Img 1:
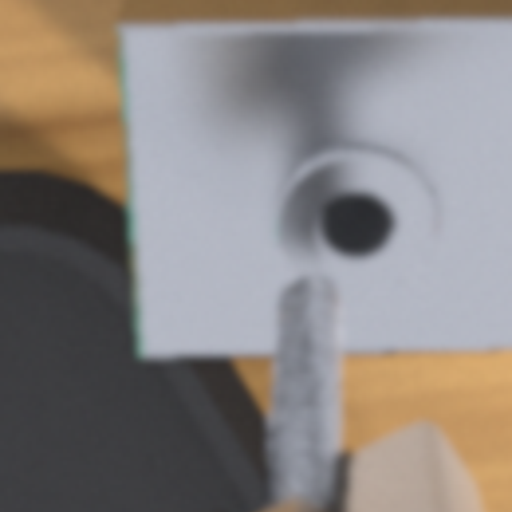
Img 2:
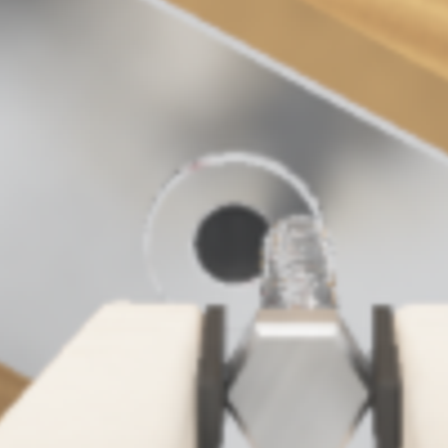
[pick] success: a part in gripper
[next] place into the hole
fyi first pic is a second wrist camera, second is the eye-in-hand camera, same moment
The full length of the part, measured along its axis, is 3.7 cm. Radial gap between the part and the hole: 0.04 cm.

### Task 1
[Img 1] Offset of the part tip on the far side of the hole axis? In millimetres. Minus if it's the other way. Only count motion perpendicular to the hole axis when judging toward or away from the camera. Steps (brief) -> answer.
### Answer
Img 1: tip at [310, 298], hole at [356, 227]
Img 2: tip at [298, 248], hole at [234, 245]
Let g be the gap along the axis, d the offset away from img 1's camera, and s the offset to the right in img 1
s ≈ -3.3 mm
In img 1 it looks 5.5 mm out along the axis: 0.48 g + 0.88 d + 0.02 s = 5.5
In img 2 it looks -0.3 mm out along the axis: 0.22 g - 0.88 d - 0.42 s = -0.3
Solving: g = 5.5 mm, d = 3.3 mm
=> 3.3
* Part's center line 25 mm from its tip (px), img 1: [302, 486]
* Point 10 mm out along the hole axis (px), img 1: [355, 291]
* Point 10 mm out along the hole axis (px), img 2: [230, 278]
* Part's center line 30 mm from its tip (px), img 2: [298, 363]
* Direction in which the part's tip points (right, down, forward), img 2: [0.05, -0.19, 0.98]
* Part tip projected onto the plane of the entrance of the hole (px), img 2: [298, 231]
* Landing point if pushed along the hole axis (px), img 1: [312, 262]
